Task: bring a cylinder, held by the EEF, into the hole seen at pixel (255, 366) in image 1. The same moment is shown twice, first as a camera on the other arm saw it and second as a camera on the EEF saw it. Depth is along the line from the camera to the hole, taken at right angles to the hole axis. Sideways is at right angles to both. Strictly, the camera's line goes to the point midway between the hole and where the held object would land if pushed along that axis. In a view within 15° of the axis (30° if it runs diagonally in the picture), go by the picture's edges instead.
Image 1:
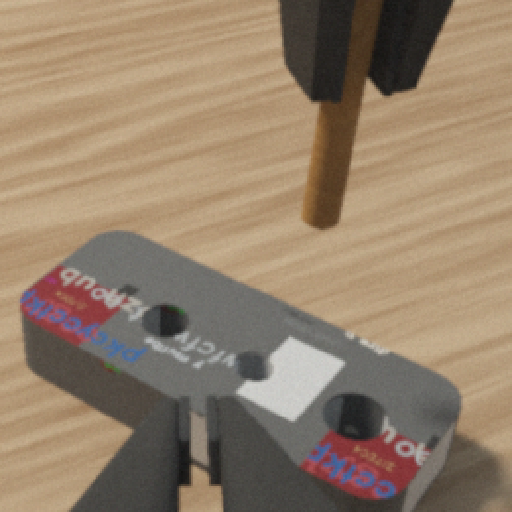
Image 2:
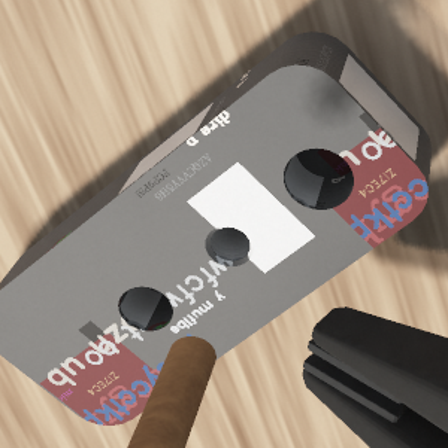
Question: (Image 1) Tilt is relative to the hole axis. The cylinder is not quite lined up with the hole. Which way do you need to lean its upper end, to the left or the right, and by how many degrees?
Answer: To the left, 2°
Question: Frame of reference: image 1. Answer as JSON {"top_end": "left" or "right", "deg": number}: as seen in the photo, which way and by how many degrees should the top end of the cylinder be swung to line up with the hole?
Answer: {"top_end": "left", "deg": 2}
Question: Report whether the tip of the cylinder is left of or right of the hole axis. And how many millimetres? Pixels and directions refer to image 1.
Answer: Right, 8 mm
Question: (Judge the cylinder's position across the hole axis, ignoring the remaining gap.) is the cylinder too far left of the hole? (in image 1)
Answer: no
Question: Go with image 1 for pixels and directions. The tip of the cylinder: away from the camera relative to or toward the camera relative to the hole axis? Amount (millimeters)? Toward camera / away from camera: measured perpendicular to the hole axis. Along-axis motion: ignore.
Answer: Toward, 1 mm
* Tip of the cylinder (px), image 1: [319, 220]
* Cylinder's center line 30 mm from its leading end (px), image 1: [351, 45]
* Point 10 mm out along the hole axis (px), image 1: [259, 323]
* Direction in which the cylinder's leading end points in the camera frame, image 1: [-0.03, 0.76, 0.65]
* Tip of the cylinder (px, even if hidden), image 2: [194, 352]
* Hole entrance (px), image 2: [229, 246]
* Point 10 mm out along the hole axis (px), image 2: [213, 283]
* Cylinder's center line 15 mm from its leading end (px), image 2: [160, 437]
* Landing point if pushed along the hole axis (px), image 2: [252, 212]
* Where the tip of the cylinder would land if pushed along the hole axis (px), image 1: [299, 376]
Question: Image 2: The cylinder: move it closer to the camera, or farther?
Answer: Farther
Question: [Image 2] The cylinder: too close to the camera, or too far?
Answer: Too close
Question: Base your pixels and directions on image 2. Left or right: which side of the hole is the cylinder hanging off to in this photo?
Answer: right
